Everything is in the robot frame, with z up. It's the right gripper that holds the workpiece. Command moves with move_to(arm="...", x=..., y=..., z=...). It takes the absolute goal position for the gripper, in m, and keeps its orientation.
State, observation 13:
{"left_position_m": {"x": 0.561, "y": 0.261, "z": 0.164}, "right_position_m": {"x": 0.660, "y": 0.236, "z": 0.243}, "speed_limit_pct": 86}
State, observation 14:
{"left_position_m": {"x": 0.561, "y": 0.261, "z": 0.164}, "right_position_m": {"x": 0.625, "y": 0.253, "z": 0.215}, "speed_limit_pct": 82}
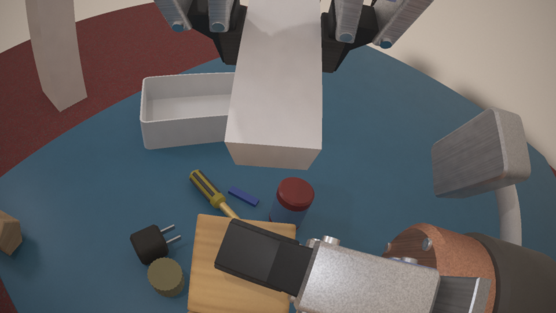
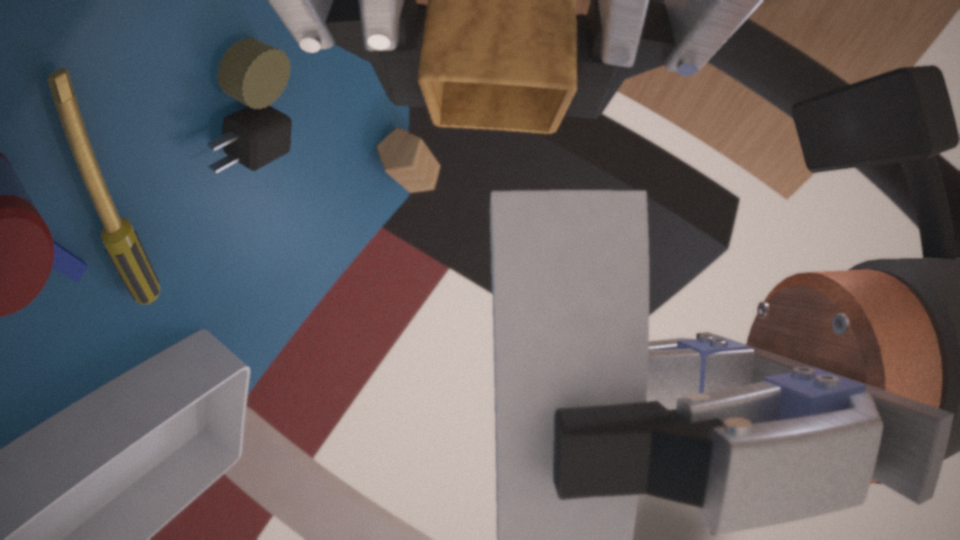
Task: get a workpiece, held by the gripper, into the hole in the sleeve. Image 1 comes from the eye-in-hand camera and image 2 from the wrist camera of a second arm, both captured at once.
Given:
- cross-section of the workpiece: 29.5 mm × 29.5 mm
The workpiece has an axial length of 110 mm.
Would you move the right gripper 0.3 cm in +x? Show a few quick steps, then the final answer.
Now at {"x": 0.625, "y": 0.253, "z": 0.215}
Move by {"x": 0.003, "y": 0.000, "z": 0.000}
x: 0.625 + 0.003 = 0.628
y: 0.253 + 0.000 = 0.253
z: 0.215 + 0.000 = 0.215
Answer: move_to(arm="right", x=0.628, y=0.253, z=0.215)

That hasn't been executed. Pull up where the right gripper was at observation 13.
{"x": 0.660, "y": 0.236, "z": 0.243}
